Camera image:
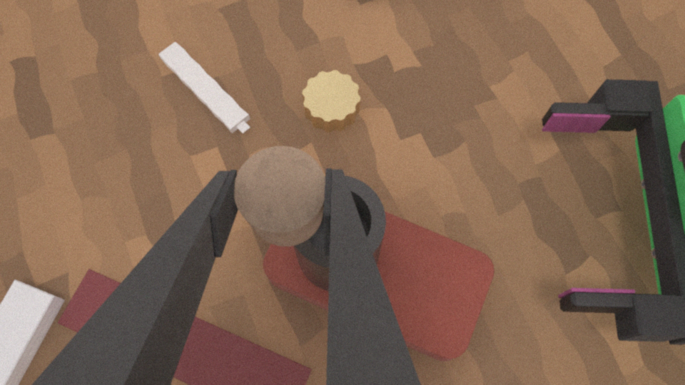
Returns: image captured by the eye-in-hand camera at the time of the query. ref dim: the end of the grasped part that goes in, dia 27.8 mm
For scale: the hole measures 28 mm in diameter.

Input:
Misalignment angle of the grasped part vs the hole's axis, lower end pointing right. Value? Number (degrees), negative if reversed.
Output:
0
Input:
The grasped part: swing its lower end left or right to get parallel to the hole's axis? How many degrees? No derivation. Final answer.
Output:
0 degrees
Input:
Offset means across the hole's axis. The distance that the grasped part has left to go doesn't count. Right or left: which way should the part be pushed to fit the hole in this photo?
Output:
It should be pushed to the right.
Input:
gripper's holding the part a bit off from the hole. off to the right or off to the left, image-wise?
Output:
to the left
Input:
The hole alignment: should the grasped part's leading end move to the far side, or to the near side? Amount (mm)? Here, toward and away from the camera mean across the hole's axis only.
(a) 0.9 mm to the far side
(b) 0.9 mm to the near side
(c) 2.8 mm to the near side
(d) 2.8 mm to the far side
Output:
d
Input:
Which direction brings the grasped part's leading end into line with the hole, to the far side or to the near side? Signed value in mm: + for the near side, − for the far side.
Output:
-2.8
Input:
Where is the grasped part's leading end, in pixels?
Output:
(286, 211)
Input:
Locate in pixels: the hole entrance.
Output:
(337, 220)
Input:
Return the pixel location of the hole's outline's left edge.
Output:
(302, 225)
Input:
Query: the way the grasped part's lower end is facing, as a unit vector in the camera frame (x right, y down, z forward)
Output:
[0.00, 0.34, 0.94]
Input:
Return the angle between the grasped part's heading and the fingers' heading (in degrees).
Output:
43 degrees
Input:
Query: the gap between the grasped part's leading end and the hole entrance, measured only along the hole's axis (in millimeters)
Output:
29.8 mm
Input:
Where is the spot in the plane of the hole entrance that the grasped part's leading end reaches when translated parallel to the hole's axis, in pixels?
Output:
(293, 234)
